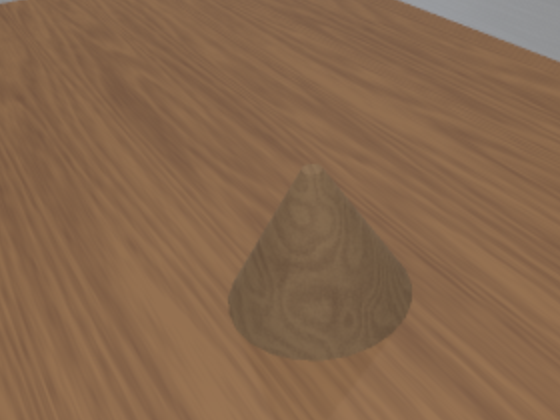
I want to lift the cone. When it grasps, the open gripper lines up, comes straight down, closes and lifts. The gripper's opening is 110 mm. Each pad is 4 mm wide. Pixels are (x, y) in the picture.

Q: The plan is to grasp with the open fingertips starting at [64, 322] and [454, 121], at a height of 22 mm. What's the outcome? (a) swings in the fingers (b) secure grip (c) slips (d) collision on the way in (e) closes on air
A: c
